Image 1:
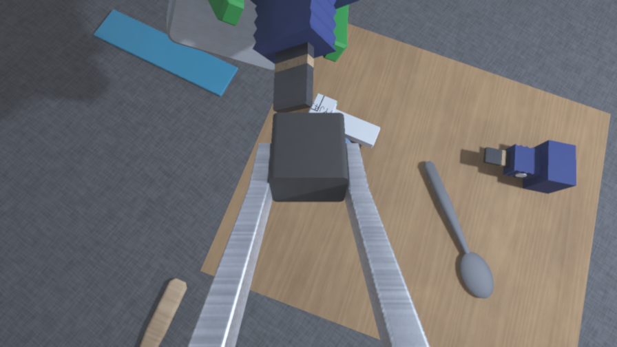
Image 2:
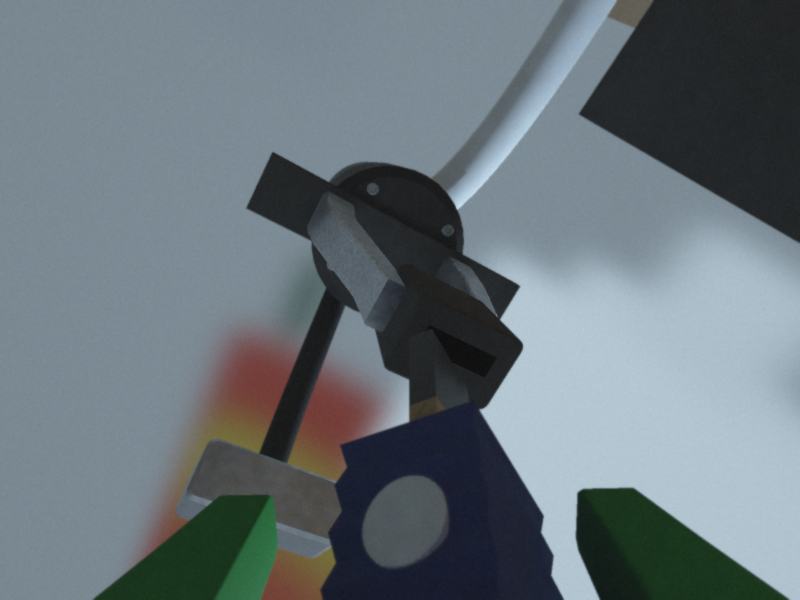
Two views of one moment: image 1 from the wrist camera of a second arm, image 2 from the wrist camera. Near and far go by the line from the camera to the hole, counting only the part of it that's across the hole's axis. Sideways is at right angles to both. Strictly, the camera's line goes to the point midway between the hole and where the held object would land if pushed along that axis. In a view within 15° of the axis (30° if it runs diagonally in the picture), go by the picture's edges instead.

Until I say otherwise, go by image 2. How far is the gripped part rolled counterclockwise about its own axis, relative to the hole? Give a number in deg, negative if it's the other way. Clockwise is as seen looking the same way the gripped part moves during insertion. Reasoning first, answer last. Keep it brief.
Across its tip, its midline runs from [428, 365] to [449, 357]
Matched to the hole, that would run from [432, 369] to [445, 354]
So it's rolled about 33° clockwise
Final answer: -33
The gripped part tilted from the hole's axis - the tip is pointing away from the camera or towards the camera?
towards
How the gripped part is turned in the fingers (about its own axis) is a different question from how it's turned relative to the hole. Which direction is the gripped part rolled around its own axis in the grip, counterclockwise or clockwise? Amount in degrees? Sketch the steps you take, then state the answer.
Across its tip, its midline runs from [428, 365] to [449, 357]
Square in the fingers, that would run from [427, 362] to [450, 361]
So it's rolled about 24° counterclockwise
Final answer: counterclockwise, 24 deg
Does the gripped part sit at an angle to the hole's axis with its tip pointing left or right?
right
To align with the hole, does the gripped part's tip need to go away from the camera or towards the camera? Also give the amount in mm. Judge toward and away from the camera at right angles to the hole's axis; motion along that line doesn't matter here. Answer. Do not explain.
away, 4.6 mm
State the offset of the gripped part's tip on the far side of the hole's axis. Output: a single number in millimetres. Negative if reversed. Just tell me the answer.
-4.6
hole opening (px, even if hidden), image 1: [308, 128]
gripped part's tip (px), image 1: [292, 108]
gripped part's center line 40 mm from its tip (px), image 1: [295, 10]
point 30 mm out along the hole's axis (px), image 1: [308, 68]
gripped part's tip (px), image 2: [438, 361]
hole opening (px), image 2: [457, 351]
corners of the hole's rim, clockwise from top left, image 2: [429, 324], [497, 357], [484, 377], [416, 346]
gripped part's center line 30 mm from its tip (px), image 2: [452, 531]
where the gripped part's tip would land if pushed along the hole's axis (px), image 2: [429, 343]
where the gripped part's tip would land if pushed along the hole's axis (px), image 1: [291, 127]
